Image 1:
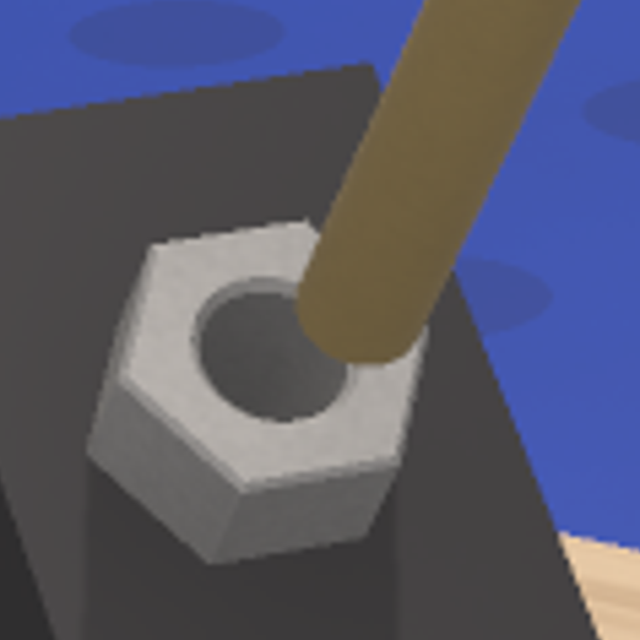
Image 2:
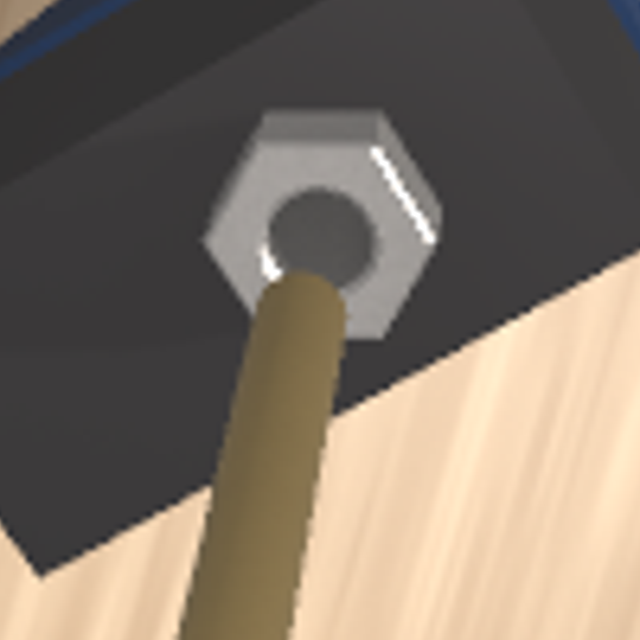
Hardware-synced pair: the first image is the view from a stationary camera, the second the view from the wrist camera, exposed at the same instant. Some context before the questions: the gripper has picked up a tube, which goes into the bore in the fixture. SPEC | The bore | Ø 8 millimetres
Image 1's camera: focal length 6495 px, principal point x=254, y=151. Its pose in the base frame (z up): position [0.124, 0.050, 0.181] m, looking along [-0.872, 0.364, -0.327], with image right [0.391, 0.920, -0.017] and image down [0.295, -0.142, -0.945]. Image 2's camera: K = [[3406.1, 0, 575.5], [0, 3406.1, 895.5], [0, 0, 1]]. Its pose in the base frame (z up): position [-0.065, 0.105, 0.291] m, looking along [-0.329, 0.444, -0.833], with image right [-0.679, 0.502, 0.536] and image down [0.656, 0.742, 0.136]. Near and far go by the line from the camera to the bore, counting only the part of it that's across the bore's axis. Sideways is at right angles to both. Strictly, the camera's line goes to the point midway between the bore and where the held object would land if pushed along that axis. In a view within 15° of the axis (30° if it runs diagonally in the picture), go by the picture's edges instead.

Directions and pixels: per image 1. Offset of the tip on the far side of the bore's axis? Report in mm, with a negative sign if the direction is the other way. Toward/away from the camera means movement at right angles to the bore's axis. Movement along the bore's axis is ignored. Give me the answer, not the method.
-0.4

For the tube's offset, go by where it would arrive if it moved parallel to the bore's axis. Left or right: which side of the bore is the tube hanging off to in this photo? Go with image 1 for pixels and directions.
right
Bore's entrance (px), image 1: x=276, y=350
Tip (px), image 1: x=358, y=310
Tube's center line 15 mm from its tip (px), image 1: x=433, y=149
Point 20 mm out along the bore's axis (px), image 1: x=370, y=139
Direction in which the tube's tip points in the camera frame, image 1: [-0.23, 0.55, 0.80]
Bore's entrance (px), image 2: x=319, y=244
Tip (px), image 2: x=301, y=315
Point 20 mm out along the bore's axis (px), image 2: x=298, y=345
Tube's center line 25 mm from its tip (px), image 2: x=272, y=453
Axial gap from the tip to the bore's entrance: 7.0 mm
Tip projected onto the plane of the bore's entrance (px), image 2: x=308, y=281
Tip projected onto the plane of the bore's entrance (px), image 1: x=326, y=380
